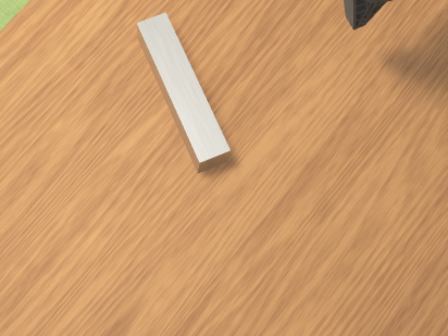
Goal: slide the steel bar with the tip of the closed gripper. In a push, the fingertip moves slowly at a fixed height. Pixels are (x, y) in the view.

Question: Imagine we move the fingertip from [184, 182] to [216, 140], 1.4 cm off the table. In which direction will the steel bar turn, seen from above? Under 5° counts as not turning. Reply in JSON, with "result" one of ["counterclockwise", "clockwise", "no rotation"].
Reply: {"result": "counterclockwise"}
